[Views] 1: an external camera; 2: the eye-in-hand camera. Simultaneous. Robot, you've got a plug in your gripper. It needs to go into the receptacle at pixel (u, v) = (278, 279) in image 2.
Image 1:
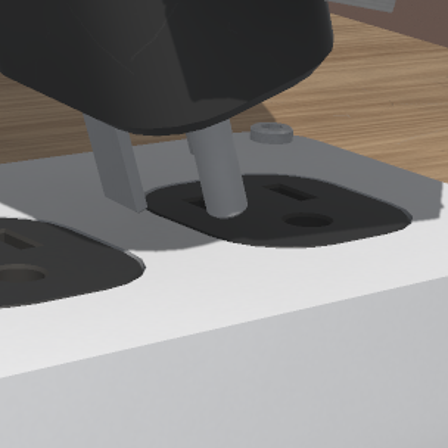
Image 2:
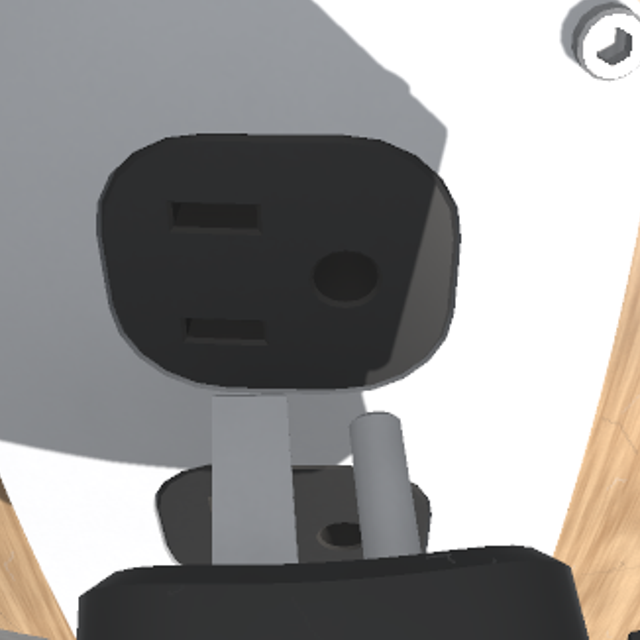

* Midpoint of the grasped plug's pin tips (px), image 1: [196, 195]
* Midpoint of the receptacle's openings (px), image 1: [276, 208]
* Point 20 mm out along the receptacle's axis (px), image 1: [280, 49]
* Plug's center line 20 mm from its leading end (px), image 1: [160, 40]
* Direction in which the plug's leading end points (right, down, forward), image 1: [0.05, 0.79, 0.61]
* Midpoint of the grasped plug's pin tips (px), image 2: [310, 423]
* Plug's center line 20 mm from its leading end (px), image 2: [328, 627]
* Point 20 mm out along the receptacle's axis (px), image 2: [265, 452]
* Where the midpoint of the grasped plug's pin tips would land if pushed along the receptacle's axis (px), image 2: [310, 392]
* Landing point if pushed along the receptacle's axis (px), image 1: [196, 230]
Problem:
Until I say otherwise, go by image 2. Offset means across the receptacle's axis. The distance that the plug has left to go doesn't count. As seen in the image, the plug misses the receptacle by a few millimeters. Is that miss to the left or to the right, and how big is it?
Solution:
To the right, 3.4 mm
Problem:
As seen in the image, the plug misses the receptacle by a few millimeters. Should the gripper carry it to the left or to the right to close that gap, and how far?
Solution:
To the left, 3.4 mm
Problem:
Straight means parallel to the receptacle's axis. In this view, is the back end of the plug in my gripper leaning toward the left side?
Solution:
No
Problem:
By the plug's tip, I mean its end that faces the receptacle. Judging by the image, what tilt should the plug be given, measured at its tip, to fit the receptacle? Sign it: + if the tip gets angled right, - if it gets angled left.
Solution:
5°
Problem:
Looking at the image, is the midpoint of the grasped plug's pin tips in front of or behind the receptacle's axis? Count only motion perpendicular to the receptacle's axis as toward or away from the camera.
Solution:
Behind
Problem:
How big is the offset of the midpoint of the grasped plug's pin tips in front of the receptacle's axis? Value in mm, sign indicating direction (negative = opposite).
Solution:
-14.1
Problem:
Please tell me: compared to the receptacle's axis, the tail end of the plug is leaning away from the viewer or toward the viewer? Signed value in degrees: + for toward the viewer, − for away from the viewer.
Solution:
-17
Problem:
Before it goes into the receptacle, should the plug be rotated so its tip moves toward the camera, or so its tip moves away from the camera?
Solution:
It should be rotated so its tip moves away from the camera.
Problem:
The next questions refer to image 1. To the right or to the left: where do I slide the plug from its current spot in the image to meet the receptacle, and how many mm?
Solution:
To the right, 9.5 mm
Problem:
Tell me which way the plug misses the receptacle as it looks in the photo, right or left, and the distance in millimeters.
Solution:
Left, 9.5 millimeters
